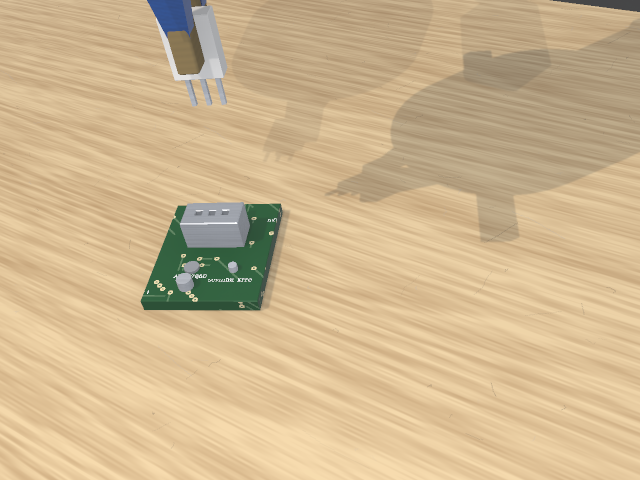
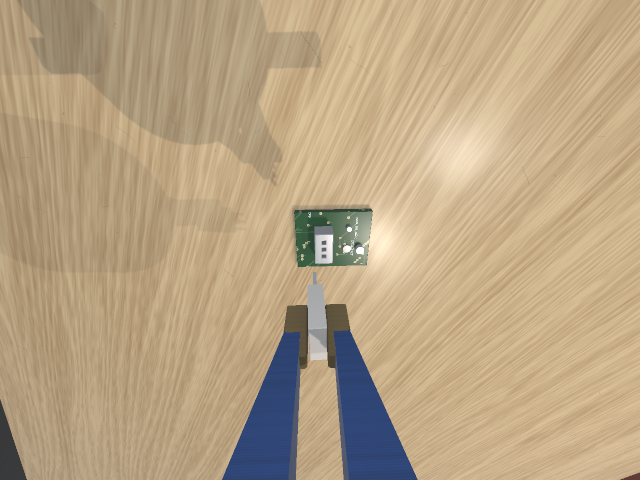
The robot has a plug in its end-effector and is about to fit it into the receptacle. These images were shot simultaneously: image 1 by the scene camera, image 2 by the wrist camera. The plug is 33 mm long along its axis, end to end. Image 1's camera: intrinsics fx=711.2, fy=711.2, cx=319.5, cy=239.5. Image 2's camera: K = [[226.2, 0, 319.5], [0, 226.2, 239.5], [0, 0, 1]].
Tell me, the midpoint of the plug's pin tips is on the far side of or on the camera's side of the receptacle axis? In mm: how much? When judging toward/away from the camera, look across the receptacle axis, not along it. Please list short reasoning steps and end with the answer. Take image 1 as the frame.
Image 1: leading end at (209, 104), receptacle at (211, 212)
Image 2: leading end at (314, 282), receptacle at (324, 249)
Let g be the gap along the axis, d the offset away from image 1's camera, and s the offset to the right in image 1
s ≈ 9.9 mm
In image 1 it looks 34.6 mm out along the axis: 0.78 g + 0.63 d - 0.02 s = 34.6
In image 2 it looks -5.8 mm across the axis (right is positive): -0.95 d - 0.3 s = -5.8
Solving: g = 42.2 mm, d = 3.0 mm
So: 3.0 mm to the far side
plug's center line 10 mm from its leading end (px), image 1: (202, 78)
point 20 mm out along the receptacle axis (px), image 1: (198, 169)
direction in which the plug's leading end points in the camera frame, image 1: [0.13, 0.71, 0.69]
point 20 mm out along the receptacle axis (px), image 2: (325, 267)
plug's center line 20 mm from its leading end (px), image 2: (316, 315)
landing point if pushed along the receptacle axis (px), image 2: (313, 238)
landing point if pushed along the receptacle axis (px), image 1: (236, 200)

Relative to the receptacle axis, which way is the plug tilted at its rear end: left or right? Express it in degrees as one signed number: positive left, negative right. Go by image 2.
-1
